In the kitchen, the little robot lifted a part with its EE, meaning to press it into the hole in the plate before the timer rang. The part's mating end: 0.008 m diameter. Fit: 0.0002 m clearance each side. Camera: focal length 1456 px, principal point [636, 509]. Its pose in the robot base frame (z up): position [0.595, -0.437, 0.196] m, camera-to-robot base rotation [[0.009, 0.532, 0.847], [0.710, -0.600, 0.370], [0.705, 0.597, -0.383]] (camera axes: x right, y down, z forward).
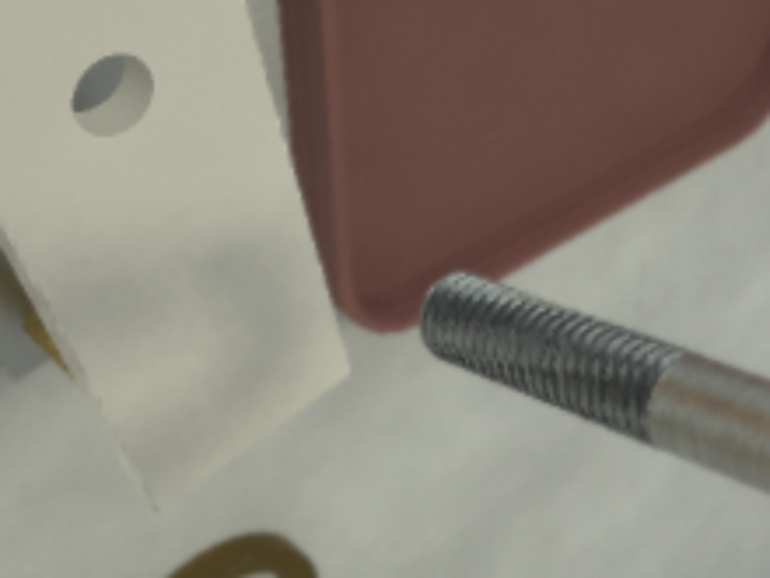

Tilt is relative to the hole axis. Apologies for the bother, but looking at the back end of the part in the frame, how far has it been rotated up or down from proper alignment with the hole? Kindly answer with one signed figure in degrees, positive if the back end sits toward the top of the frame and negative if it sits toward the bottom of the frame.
+13°
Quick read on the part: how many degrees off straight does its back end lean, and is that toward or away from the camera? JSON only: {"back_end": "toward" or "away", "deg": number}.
{"back_end": "toward", "deg": 15}
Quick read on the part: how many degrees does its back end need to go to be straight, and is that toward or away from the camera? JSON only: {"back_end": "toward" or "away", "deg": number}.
{"back_end": "away", "deg": 15}
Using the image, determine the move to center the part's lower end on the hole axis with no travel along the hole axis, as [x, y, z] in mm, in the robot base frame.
[-4.0, -6.7, 0.0]
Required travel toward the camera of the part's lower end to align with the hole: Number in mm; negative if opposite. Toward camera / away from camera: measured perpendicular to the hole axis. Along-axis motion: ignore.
6.4
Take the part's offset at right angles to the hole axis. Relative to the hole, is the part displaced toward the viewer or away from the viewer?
Away from the viewer
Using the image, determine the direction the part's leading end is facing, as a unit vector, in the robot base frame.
[0.32, -0.10, -0.94]
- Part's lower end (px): [452, 315]
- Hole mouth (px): [113, 96]
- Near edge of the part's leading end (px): [424, 294]
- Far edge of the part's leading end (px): [478, 334]
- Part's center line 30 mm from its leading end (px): [722, 418]
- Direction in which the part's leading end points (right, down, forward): [-0.73, -0.33, 0.59]
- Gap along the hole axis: 38.8 mm
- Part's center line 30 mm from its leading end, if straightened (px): [706, 526]
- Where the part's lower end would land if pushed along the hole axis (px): [186, 93]
